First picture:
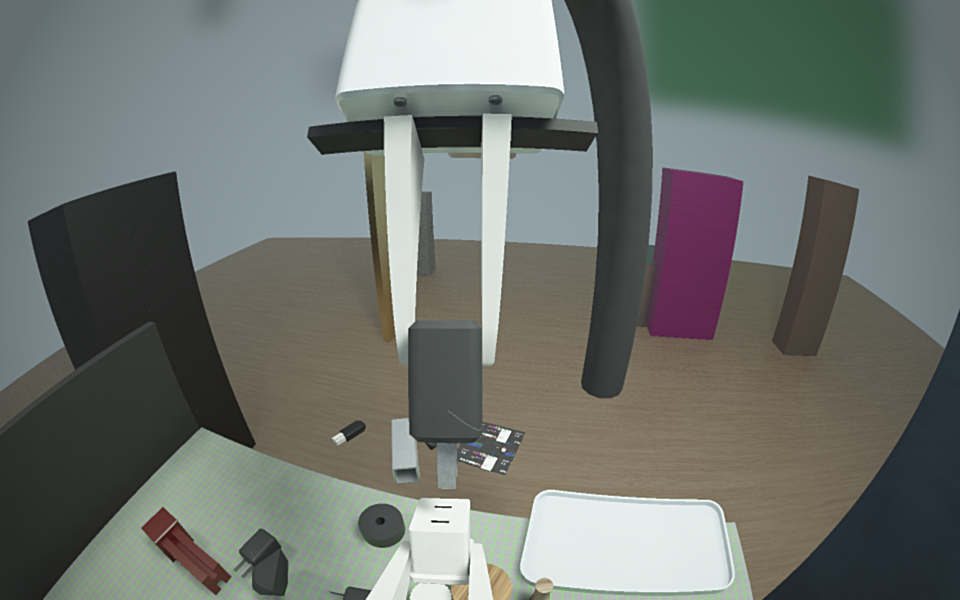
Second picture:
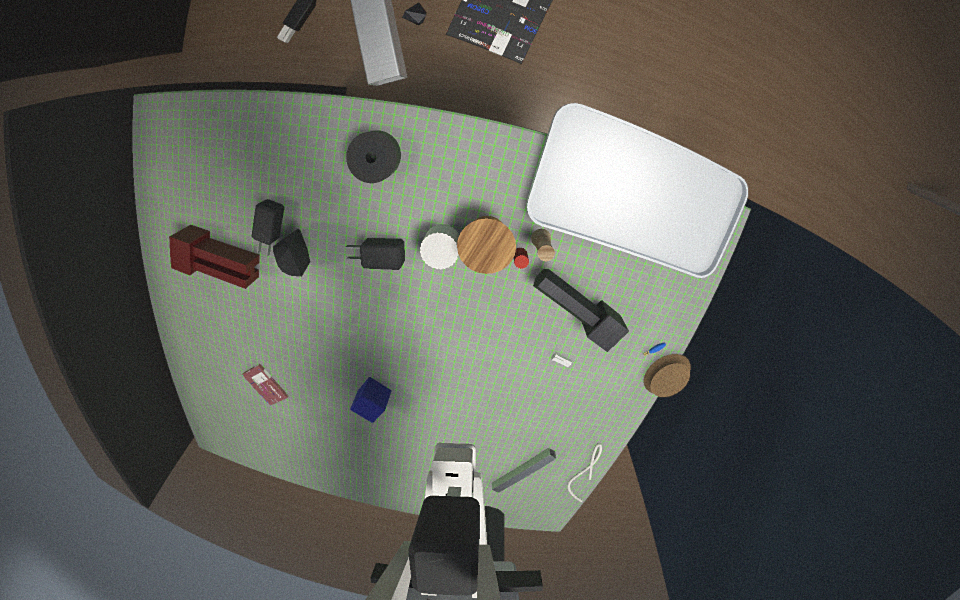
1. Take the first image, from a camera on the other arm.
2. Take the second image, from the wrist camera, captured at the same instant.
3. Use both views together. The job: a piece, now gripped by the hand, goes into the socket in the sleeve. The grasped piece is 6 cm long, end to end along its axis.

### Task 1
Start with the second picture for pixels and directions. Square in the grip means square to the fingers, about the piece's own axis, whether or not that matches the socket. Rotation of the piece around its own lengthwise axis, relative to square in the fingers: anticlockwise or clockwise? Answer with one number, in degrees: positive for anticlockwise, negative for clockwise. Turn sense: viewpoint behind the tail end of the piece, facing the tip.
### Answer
0
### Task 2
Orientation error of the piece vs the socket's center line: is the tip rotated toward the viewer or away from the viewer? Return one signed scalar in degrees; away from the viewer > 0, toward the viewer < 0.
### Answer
0
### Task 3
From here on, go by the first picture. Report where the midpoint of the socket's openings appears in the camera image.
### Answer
x=441, y=514
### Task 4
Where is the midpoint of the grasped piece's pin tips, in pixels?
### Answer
x=448, y=481
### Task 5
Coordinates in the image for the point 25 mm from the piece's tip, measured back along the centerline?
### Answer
x=447, y=418
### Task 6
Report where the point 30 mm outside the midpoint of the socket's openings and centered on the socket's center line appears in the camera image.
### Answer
x=439, y=442
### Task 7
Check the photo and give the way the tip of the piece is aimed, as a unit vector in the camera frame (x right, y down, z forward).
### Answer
[0.00, 1.00, -0.08]
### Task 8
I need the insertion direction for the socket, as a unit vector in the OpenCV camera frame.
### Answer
[0.00, 1.00, -0.08]
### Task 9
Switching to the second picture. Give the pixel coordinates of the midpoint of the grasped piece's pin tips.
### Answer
x=455, y=498
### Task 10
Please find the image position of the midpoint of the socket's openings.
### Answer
x=451, y=485
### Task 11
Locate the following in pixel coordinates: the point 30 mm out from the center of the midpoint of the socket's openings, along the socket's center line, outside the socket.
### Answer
x=446, y=514
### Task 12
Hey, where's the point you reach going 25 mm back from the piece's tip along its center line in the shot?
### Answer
x=451, y=525
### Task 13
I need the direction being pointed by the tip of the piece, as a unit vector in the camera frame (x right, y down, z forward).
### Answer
[0.02, 0.00, 1.00]
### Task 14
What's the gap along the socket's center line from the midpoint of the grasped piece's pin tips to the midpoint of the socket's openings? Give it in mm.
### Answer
14 mm
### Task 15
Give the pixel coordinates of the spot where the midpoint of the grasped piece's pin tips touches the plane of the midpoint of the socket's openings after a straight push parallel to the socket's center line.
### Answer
x=457, y=485
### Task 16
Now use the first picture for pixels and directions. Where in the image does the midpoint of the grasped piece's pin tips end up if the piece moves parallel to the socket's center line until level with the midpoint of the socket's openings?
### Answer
x=449, y=514
